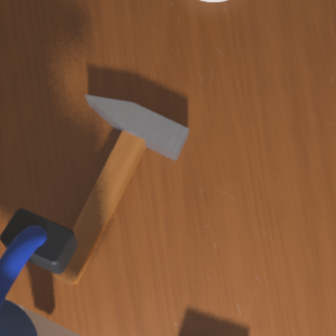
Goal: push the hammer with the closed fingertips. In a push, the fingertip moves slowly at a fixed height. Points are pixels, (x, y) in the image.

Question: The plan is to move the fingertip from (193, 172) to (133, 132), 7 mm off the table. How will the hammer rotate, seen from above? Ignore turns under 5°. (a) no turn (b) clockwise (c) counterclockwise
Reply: a
